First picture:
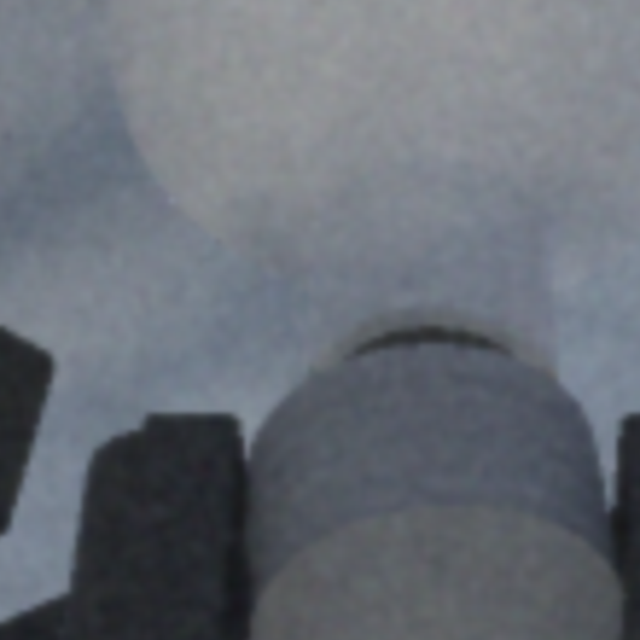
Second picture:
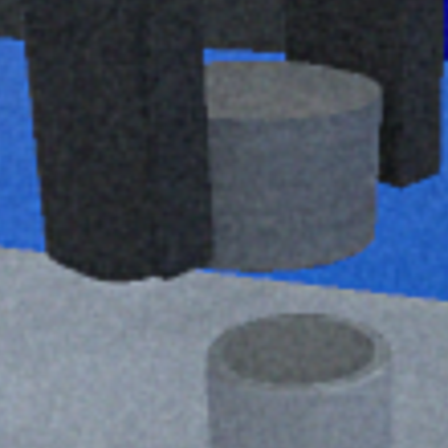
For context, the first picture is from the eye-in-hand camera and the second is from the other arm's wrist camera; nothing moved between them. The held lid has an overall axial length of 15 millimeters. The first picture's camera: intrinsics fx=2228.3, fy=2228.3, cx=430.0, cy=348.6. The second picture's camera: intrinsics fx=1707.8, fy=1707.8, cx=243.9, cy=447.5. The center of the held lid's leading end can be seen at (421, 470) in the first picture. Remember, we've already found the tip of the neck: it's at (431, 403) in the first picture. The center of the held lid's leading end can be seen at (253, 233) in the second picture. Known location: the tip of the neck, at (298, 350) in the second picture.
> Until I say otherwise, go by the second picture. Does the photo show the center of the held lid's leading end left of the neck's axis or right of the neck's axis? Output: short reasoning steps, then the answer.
Leading end at (253, 233), neck at (298, 350)
Gap along the axis ≈ 11.7 mm
Pushed straight on, it lands at (258, 338)
Its miss has a component of 39.3 px left
Scale that way ≈ 9.65 px/mm
Offset = 39.3 / 9.65 = 4.1 mm
Answer: left
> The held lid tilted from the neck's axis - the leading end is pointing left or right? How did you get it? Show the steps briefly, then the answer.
Leading end at (253, 233)
10 mm back along its center line: (254, 135)
If it were straight, that would be at (249, 137)
The difference has a component of 5.3 px right
At about 10.14 px/mm, that's 5.3 / 10.14 = 0.5 mm
Its tail end leans asin(0.5 / 10) = 3° that way, so its leading end points left
Answer: left
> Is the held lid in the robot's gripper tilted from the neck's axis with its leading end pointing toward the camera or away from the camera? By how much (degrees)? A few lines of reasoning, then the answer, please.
If it were straight, the held lid would be seen about 68° from end-on
It's seen about 72° from end-on
Its tail end leans 72 - 68 = 4° away from the camera, so its leading end points toward the camera
Answer: 4° toward
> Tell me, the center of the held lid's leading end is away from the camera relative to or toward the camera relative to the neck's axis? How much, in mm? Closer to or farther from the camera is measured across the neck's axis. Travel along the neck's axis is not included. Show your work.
The second picture: leading end at (253, 233), neck at (298, 350)
The first picture: leading end at (421, 470), neck at (431, 403)
Let g be the gap along the axis, d the offset away from the second picture's camera, and s the offset to the right in the second picture
s ≈ -4.1 mm
In the second picture it looks 12.0 mm out along the axis: 0.9 g + 0.43 d + 0.01 s = 12.0
In the first picture it looks 4.7 mm out along the axis: 0.71 g - 0.52 d + 0.48 s = 4.7
Solving: g = 11.8 mm, d = 3.3 mm
Answer: 3.3 mm away
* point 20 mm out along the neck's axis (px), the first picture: (431, 610)
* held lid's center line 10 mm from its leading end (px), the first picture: (432, 579)
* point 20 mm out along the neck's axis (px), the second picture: (291, 164)
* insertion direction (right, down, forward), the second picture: [0.04, 0.88, 0.48]
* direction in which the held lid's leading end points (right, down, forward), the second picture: [-0.01, 0.91, 0.42]
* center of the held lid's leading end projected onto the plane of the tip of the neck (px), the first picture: (421, 353)
